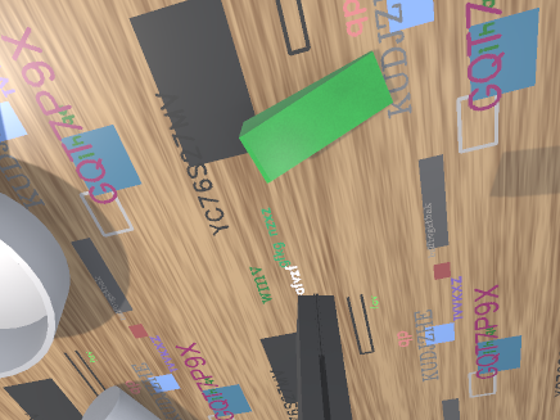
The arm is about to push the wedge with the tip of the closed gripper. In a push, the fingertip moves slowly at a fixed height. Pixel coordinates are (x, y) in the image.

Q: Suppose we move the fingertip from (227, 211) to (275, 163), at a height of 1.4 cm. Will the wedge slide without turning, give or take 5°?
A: Yes
